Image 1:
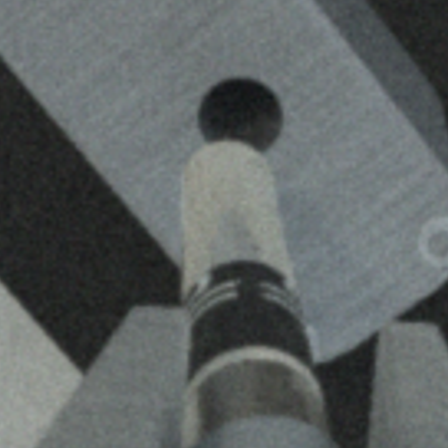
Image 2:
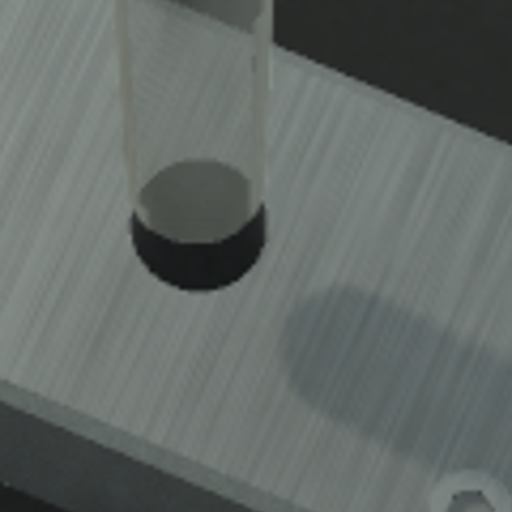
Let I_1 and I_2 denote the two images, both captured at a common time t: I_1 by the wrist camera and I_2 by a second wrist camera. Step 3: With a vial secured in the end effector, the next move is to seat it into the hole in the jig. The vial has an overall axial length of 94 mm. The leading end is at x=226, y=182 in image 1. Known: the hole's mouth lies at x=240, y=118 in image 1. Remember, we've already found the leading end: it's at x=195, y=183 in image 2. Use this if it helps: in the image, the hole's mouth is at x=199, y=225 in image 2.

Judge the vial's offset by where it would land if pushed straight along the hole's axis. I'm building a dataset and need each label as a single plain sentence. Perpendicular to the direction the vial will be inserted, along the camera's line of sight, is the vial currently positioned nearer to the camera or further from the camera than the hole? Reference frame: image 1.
It is positioned further from the camera.
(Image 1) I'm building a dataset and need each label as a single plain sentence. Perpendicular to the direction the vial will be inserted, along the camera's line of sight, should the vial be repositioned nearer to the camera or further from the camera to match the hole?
It should be repositioned nearer to the camera.
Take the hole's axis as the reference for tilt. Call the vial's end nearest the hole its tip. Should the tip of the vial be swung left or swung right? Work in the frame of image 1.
It should be swung right.
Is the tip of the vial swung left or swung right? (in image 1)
It's swung left.
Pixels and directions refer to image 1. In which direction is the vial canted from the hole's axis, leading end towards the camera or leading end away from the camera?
Away
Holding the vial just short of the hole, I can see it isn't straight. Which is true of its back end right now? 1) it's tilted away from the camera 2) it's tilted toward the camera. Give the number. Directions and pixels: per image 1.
2
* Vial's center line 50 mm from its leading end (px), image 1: x=243, y=333
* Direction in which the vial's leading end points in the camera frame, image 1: [-0.16, -0.12, 0.98]
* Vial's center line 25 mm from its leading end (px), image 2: x=193, y=19
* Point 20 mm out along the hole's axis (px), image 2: x=193, y=148
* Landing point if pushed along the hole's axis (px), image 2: x=200, y=249
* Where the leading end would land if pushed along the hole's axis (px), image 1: x=233, y=131
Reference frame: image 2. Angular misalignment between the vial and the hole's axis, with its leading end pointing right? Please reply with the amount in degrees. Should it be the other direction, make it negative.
-0.8
